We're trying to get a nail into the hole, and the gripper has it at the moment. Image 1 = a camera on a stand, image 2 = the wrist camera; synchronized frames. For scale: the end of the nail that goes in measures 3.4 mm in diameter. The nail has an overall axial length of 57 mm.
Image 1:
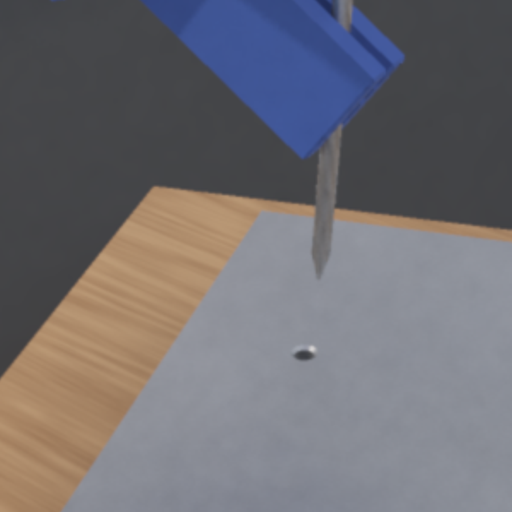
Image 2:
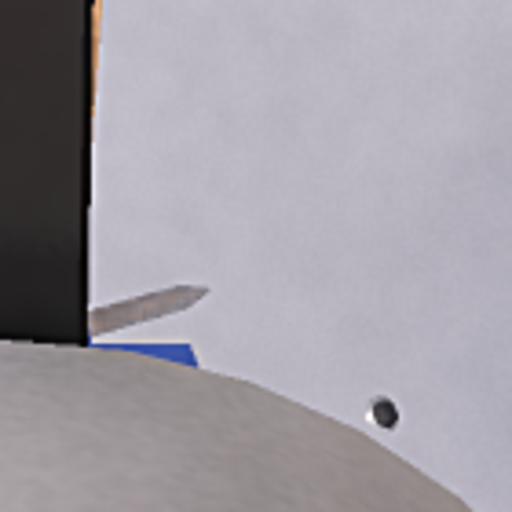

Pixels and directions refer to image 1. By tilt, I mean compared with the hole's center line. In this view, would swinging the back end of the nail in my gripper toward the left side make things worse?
No

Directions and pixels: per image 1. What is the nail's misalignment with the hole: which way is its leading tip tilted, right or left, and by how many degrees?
Left, 5 degrees

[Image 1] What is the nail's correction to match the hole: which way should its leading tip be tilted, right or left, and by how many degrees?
Right, 5 degrees

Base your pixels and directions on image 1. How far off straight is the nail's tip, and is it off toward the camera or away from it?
8°, toward the camera

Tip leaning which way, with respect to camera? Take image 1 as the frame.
Toward the camera.

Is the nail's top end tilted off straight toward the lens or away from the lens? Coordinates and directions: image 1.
Away from the lens, 8 degrees.

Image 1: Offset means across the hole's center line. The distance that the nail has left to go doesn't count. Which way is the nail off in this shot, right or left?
It's off to the right.

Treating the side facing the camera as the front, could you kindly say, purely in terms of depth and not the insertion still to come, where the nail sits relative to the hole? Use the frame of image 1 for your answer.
In front of it
